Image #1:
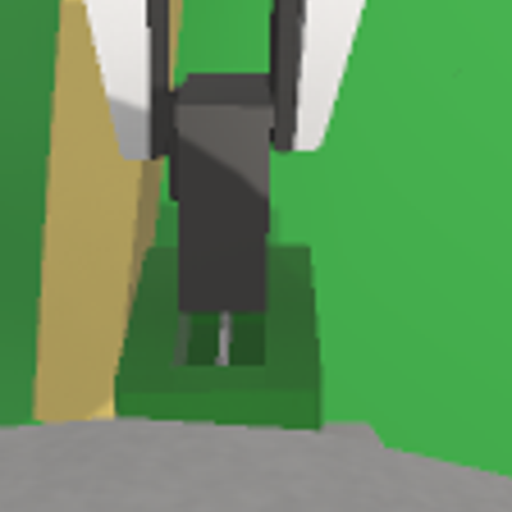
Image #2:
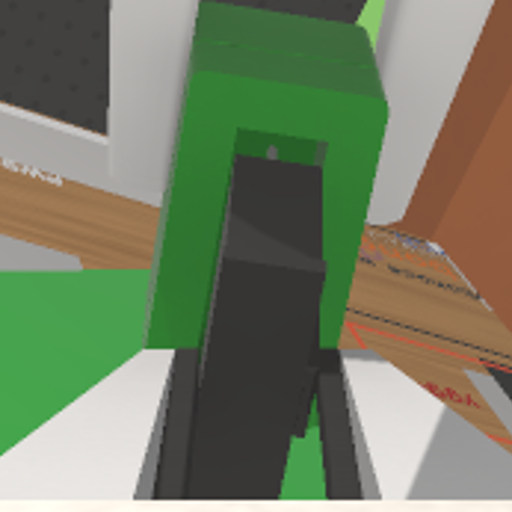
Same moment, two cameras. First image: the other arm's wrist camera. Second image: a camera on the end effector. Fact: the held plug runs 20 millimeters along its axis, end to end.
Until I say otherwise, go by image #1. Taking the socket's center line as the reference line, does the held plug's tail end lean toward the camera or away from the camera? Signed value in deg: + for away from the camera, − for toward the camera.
7

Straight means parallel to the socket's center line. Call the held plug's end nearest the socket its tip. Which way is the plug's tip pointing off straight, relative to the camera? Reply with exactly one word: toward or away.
toward

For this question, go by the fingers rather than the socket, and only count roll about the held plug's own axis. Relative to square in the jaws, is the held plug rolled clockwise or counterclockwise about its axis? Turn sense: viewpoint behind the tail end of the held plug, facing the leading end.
clockwise

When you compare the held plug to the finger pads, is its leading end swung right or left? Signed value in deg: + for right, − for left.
-2

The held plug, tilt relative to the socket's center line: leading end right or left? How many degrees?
left, 3°

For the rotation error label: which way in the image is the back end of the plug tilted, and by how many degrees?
Right, 3°

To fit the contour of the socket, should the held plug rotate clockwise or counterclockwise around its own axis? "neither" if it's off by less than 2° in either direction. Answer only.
neither

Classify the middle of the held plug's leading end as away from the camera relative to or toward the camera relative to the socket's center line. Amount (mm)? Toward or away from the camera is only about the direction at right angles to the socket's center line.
0.0 mm
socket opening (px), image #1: [223, 308]
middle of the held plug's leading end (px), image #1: [223, 276]
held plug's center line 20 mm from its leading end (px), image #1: [225, 90]
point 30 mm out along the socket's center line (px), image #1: [212, 33]
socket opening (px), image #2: [259, 258]
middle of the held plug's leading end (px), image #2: [258, 274]
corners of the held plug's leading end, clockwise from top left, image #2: [235, 152], [322, 165], [278, 387], [198, 375]
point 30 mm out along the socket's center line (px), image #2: [267, 411]
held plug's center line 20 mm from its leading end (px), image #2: [249, 395]
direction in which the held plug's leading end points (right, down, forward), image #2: [0.04, -0.50, 0.86]
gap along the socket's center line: 3.7 mm
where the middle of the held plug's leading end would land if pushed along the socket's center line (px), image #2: [257, 258]
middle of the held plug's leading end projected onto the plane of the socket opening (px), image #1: [225, 308]
